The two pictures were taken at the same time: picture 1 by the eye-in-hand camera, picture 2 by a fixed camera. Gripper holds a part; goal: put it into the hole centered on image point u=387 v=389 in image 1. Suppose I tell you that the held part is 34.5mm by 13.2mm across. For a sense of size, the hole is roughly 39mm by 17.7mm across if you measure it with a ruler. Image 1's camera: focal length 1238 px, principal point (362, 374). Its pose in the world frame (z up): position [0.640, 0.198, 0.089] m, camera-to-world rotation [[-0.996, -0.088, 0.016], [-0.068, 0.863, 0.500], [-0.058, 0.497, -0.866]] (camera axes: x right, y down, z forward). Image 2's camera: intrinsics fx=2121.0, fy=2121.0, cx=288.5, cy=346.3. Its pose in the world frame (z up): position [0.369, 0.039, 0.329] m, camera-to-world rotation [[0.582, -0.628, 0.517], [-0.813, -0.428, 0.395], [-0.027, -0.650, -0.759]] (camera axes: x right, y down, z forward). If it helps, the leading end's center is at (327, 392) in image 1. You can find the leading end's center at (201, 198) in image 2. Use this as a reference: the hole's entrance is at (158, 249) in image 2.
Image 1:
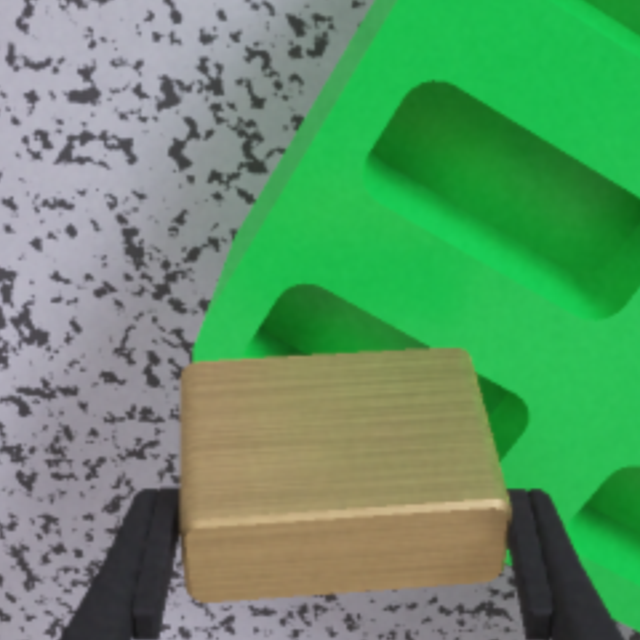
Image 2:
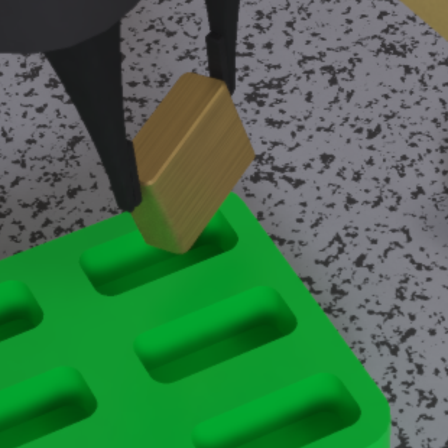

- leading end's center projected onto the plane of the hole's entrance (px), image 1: (337, 327)
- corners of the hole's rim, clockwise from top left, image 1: (294, 271), (542, 408), (471, 497), (231, 370)
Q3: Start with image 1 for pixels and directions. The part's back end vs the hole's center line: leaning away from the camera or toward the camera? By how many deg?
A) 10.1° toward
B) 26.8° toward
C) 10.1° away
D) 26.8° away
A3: C
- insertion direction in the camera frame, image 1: [0.06, -0.50, 0.87]
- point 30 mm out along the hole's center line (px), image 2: (149, 163)
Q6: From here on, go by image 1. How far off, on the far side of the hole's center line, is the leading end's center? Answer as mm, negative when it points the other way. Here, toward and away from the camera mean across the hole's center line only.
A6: -8.7
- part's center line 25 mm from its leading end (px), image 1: (347, 548)
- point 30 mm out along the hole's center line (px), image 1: (376, 521)
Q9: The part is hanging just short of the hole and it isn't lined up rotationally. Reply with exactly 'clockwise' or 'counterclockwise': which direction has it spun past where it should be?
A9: counterclockwise
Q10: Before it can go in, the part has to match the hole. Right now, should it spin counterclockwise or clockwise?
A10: clockwise
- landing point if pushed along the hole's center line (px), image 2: (205, 246)
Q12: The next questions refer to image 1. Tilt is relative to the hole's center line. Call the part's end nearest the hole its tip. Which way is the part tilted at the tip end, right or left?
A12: Left
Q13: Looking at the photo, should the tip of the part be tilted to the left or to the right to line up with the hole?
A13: To the right.
